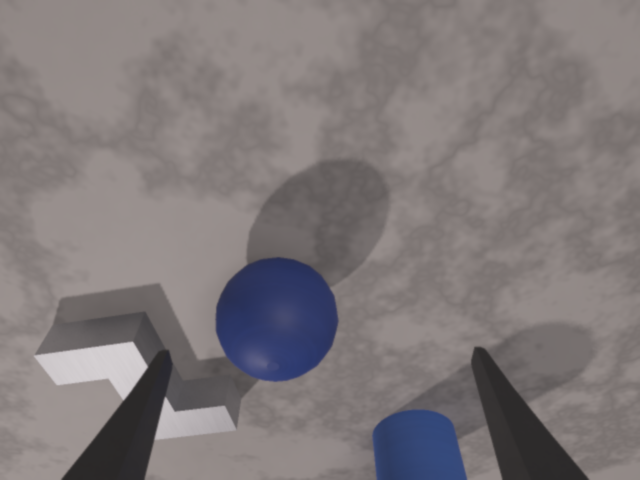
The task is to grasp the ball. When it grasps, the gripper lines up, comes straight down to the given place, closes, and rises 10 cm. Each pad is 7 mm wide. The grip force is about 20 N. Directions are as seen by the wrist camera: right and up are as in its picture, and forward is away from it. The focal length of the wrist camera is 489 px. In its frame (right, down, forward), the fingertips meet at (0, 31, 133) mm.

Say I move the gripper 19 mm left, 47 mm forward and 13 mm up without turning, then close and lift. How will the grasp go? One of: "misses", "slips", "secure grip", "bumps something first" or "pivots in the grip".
slips
